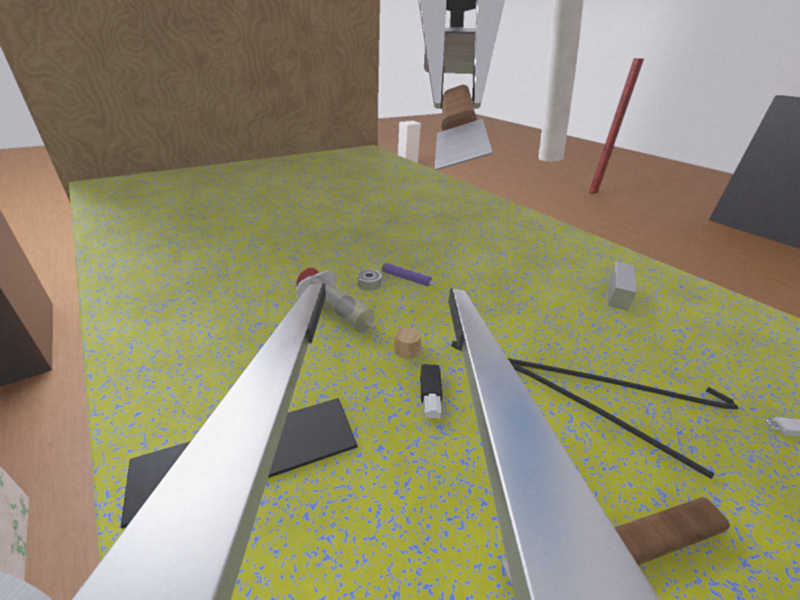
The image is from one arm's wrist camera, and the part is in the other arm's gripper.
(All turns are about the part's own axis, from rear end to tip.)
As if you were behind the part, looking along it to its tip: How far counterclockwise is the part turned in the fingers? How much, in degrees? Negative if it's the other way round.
-17.5

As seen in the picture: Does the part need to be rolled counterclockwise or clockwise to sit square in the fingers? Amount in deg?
17.5 degrees clockwise
